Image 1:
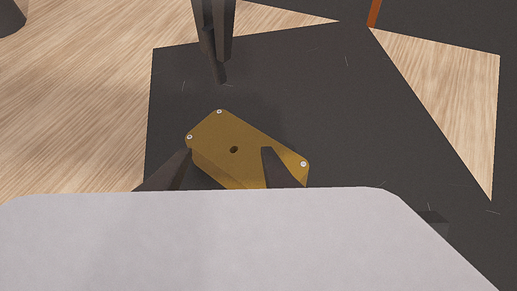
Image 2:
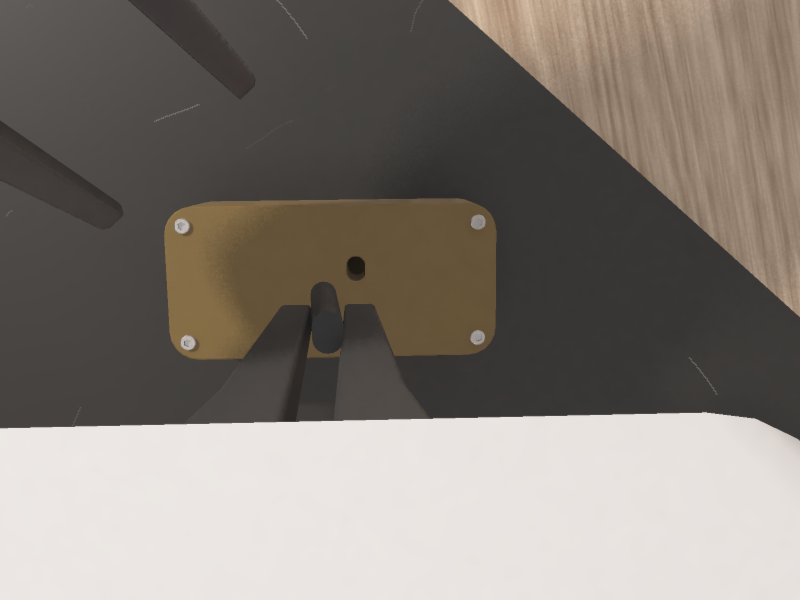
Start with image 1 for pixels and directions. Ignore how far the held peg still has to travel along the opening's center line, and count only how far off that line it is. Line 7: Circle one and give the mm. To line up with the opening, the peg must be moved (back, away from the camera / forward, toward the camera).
Back, away from the camera, 6.3 mm
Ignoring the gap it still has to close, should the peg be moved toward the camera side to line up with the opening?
No
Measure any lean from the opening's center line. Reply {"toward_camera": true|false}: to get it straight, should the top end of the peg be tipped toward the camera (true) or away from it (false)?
{"toward_camera": true}
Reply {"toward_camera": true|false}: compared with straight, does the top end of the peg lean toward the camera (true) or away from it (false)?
{"toward_camera": false}
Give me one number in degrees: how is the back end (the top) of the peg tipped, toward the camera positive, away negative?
-4°
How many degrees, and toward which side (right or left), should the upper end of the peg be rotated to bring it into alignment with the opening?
3° to the right
